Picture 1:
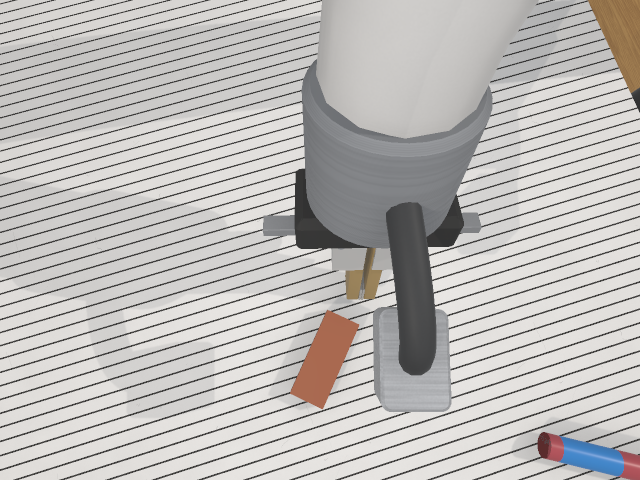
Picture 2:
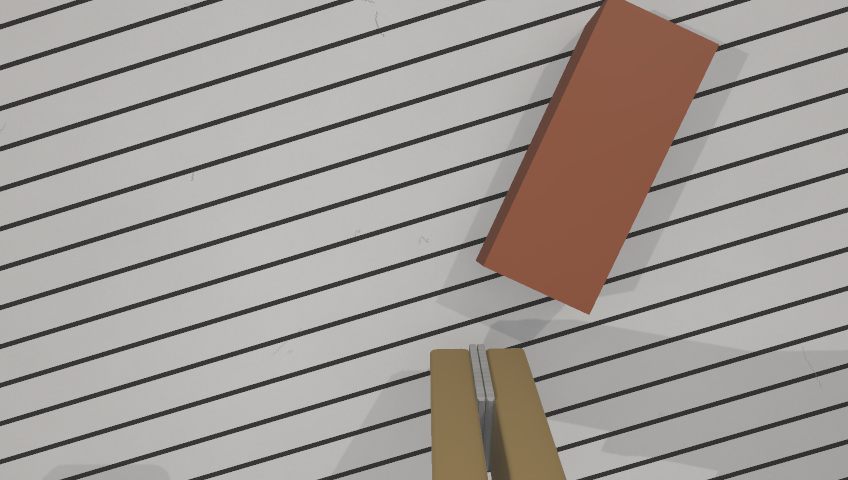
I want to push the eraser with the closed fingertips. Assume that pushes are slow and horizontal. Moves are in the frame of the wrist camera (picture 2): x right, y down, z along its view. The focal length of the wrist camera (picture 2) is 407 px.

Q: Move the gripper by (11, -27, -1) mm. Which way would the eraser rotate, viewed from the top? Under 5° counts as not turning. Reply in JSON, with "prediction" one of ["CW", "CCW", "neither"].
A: {"prediction": "neither"}
